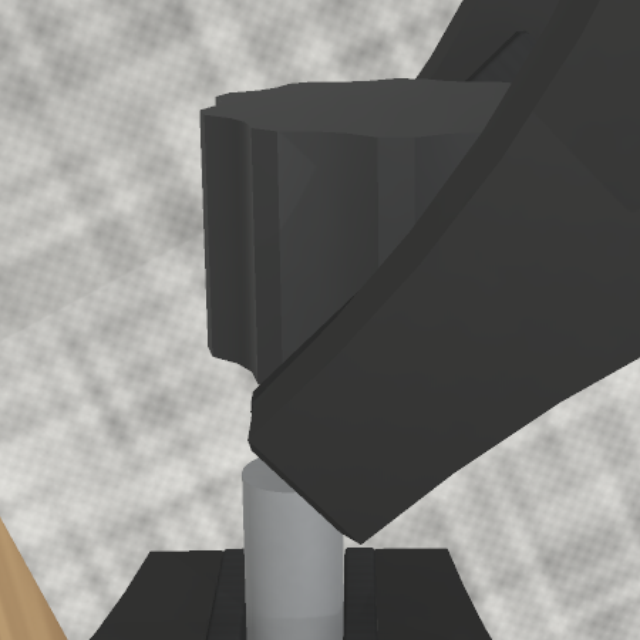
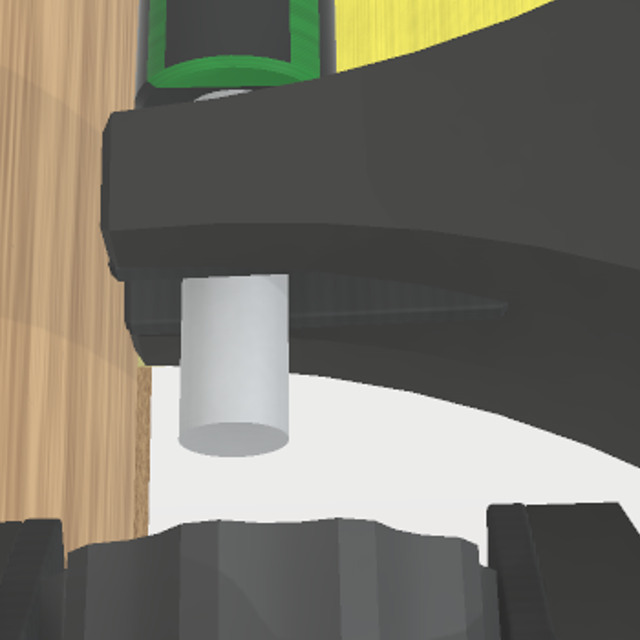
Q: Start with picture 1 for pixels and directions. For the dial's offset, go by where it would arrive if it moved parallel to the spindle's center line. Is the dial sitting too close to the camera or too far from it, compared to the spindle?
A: Too close
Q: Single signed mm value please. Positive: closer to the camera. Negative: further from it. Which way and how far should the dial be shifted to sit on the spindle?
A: -2.8
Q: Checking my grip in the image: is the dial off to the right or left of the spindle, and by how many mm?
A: Right, 7.9 mm
